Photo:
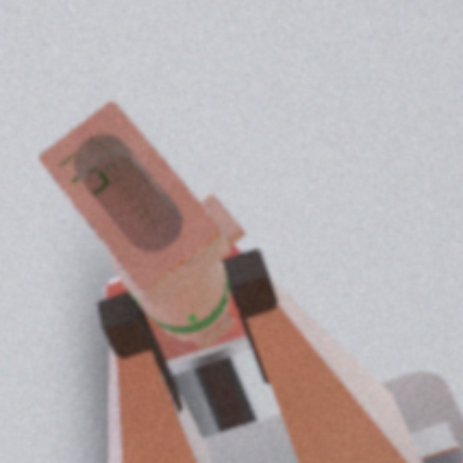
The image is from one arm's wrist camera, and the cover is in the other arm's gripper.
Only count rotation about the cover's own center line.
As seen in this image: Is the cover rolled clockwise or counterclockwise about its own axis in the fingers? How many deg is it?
Counterclockwise, 20°
